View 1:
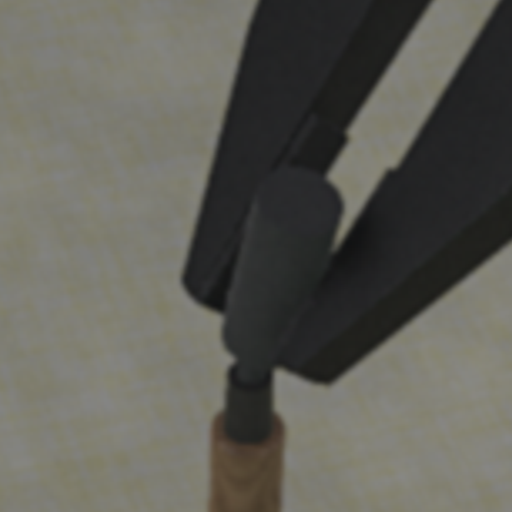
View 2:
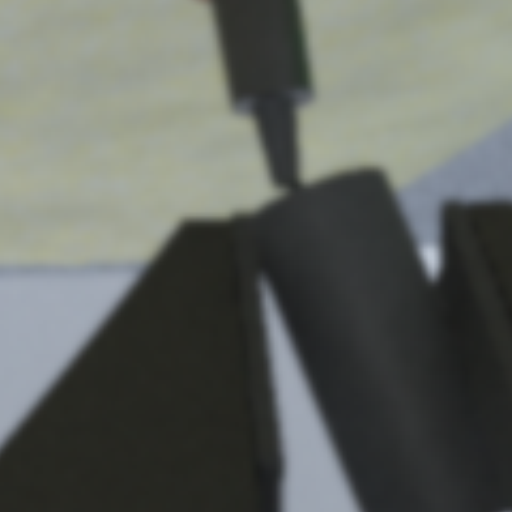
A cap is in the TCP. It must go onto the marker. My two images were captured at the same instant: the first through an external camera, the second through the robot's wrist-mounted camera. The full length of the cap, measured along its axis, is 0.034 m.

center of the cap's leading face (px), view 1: [261, 338]
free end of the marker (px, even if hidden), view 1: [251, 338]
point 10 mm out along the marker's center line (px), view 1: [253, 293]
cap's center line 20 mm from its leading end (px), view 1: [283, 261]
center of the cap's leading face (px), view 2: [313, 197]
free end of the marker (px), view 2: [287, 186]
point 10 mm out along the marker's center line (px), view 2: [305, 289]
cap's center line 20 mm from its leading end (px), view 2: [396, 392]
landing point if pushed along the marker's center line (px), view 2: [311, 182]
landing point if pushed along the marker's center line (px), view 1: [261, 344]
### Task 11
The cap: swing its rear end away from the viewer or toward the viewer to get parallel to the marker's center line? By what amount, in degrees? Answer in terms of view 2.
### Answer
0°
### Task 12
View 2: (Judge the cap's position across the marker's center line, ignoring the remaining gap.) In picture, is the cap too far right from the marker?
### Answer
Yes
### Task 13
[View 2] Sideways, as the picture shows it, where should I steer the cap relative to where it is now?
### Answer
Further left
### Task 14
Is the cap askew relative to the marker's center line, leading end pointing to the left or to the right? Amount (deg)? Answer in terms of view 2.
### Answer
left, 11°
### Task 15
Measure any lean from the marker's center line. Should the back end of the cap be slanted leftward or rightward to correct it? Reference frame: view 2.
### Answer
It should be slanted leftward.
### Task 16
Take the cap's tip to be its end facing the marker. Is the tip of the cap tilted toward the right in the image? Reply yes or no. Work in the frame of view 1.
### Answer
no
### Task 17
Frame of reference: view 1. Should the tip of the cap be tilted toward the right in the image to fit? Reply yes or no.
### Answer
yes
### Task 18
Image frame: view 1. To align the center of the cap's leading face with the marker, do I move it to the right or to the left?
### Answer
left
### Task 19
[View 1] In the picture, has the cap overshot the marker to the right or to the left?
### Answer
It has overshot to the right.
